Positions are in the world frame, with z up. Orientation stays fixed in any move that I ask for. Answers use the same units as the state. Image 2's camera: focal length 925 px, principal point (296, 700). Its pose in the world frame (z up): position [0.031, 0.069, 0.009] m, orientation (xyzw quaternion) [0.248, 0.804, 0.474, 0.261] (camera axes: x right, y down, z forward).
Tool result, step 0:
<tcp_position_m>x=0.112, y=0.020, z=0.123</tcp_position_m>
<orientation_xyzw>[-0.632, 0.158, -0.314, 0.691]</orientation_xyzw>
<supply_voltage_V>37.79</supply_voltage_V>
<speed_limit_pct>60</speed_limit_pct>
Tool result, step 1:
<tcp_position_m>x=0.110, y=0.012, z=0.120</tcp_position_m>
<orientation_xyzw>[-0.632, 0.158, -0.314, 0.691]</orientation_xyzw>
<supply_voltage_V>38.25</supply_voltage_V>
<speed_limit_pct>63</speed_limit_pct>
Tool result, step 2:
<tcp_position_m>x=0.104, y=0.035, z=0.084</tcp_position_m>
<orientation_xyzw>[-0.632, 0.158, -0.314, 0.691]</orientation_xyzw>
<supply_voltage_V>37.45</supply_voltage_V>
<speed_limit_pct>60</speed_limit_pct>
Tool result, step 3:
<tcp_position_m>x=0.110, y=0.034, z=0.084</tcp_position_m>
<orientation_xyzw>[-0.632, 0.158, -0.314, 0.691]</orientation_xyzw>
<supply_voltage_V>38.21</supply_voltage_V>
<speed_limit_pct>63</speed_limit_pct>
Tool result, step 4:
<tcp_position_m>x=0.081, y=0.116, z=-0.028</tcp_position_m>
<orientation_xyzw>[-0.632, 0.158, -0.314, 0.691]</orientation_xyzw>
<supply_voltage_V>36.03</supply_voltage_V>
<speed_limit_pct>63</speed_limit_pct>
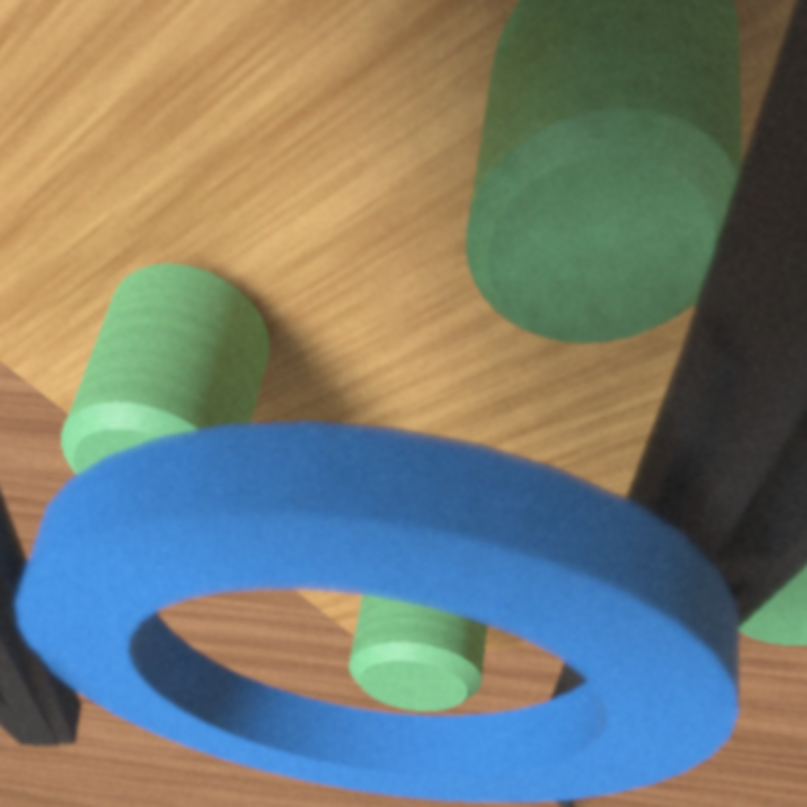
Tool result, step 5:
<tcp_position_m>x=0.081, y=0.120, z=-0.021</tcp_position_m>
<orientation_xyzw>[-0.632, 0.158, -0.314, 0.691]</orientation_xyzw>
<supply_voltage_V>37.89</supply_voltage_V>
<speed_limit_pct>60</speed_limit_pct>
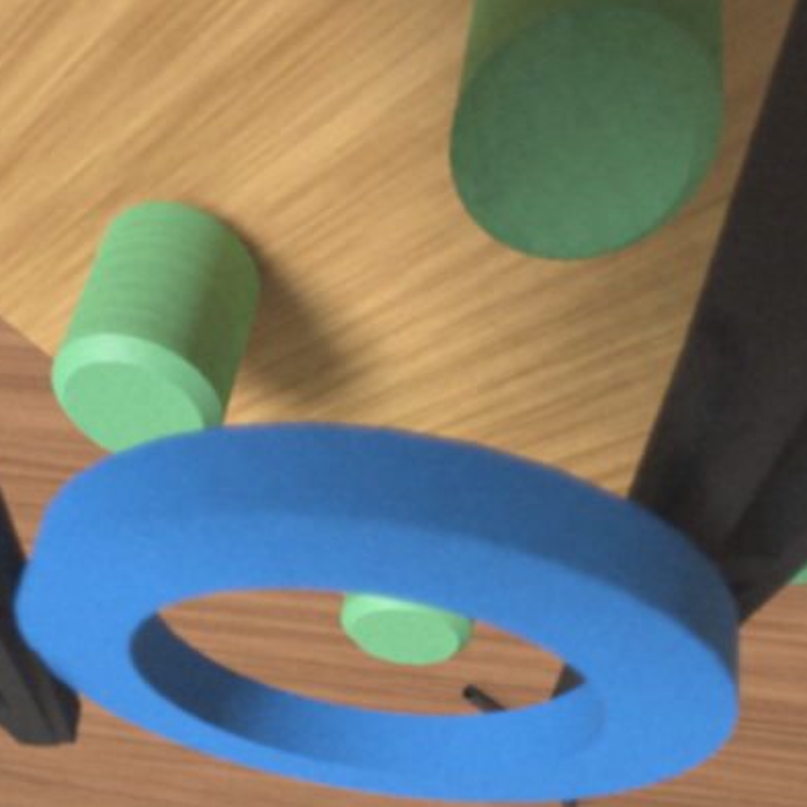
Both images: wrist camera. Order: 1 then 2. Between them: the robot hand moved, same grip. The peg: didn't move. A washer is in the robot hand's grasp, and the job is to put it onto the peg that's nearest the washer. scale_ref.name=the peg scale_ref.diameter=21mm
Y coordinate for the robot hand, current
0.120 m
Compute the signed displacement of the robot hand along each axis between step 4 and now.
x=0.000, y=0.004, z=0.007
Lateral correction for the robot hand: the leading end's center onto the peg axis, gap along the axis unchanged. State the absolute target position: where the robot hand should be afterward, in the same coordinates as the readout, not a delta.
x=0.068, y=0.120, z=-0.021
